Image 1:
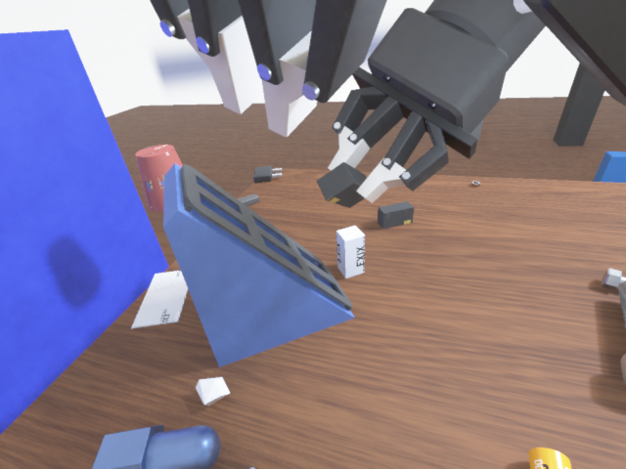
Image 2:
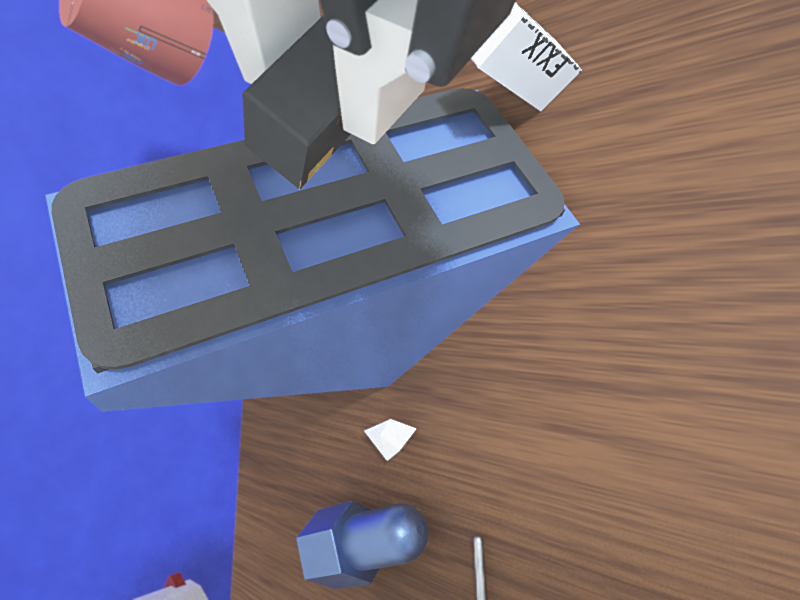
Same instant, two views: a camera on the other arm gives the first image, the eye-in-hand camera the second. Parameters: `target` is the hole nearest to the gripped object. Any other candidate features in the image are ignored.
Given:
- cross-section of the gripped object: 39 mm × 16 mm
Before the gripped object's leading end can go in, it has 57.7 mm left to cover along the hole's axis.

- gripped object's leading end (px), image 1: (333, 195)
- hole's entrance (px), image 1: (282, 252)
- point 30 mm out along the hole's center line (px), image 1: (309, 224)
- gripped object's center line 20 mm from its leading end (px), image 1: (357, 180)
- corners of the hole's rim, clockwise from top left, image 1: (260, 233), (296, 258), (304, 270), (266, 246)
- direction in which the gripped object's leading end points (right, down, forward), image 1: [-0.77, 0.48, 0.41]
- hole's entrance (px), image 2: (341, 233)
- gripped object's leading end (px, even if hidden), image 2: (324, 113)
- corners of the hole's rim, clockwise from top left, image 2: (274, 231), (385, 198), (406, 235), (292, 272)
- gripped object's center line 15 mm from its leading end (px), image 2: (332, 77)
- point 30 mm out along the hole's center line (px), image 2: (341, 170)
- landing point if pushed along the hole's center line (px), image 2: (329, 253)
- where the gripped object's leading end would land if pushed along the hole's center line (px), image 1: (278, 253)
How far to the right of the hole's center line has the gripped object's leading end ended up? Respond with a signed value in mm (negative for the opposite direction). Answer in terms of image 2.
-4.0
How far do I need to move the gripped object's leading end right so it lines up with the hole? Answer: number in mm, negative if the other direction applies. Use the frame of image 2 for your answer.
4.0
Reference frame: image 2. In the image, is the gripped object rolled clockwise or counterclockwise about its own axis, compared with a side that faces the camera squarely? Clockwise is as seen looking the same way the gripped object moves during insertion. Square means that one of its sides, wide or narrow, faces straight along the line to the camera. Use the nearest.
clockwise
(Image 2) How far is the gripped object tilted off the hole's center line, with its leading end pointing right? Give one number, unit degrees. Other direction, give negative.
-8
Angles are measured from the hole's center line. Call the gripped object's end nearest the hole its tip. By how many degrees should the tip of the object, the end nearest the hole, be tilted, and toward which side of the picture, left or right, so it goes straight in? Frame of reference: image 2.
8° to the right
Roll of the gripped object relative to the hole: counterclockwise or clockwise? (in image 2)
counterclockwise
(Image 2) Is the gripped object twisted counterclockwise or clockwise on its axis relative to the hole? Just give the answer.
counterclockwise
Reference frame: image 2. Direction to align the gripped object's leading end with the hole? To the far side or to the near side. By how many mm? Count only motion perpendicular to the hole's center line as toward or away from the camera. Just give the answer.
far side, 8.2 mm
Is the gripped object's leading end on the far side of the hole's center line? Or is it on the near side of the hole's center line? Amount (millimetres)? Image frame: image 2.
near side, 8.2 mm
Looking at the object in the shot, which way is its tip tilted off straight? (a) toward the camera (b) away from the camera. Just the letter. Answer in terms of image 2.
b
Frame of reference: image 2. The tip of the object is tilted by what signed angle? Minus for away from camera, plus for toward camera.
-20°
